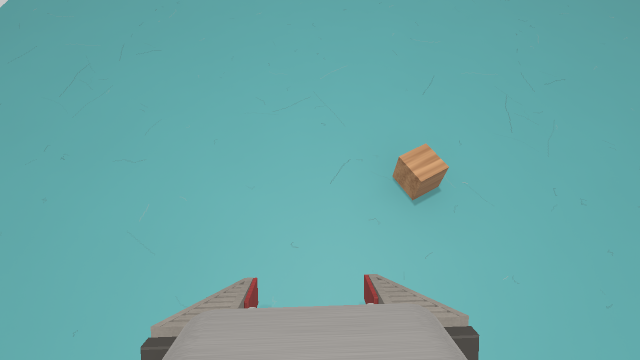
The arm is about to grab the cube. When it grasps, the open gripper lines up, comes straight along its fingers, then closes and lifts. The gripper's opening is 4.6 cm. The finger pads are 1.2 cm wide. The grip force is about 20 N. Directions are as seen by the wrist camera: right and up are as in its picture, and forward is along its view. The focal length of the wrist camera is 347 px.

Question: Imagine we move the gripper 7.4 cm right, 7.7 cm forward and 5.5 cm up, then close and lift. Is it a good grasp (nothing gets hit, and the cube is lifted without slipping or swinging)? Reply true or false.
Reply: true
